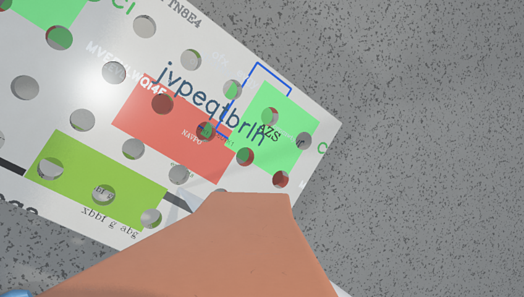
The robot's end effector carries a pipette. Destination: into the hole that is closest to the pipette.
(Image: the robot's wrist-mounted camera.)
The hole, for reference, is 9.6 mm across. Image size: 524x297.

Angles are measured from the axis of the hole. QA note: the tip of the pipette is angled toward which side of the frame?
Left

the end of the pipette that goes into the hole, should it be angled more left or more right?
right

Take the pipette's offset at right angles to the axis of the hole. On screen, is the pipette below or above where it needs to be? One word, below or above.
below

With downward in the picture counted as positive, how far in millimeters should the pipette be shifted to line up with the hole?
-6.5 mm

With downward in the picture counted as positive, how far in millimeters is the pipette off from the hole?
+6.5 mm
